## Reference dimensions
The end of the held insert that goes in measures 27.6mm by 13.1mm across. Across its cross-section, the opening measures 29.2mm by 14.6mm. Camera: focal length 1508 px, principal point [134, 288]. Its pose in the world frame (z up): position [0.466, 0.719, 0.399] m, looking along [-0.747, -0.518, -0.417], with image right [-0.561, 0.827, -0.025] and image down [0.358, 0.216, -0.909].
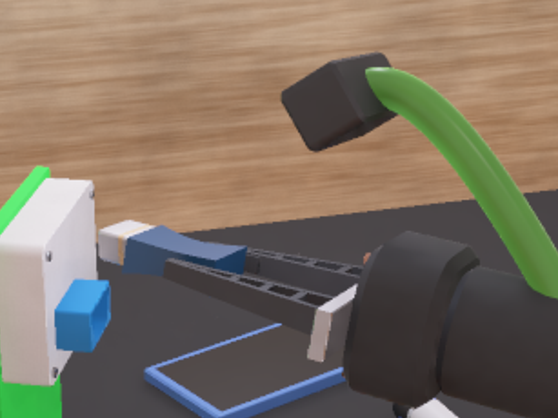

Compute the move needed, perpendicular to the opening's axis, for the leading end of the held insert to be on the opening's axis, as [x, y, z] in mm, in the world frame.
[-4.3, -1.7, -36.2]

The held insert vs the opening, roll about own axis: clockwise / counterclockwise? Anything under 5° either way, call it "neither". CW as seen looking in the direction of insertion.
Clockwise

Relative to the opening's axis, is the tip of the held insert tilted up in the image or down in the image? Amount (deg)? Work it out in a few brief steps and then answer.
Tip at [111, 240]
50 mm back along its center line: [227, 270]
If it were straight, that would be at [236, 248]
The difference has a component of 22.9 px down in the image
At about 2.6 px/mm, that's 22.9 / 2.6 = 8.8 mm
Its back end leans asin(8.8 / 50) = 10° that way, so its tip points up in the image
Final answer: Up, 10°

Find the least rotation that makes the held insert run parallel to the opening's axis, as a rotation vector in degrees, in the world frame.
[5, 2, 14]

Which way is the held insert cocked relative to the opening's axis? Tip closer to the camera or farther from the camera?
Farther

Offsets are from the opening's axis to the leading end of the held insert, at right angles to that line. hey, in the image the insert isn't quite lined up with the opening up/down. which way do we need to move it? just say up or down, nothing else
down

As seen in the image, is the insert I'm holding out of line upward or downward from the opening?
upward

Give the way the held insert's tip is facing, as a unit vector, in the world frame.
[0.13, -0.99, 0.08]

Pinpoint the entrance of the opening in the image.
[100, 316]

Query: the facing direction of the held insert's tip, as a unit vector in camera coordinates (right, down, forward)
[-0.89, -0.24, 0.38]

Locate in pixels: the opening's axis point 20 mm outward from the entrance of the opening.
[148, 320]

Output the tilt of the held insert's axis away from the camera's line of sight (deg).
66°

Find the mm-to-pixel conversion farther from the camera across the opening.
0.6

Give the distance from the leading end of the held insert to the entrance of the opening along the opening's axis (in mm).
6.7 mm

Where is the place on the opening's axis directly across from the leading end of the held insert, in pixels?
[116, 317]

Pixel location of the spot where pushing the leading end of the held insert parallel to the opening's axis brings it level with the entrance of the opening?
[94, 239]
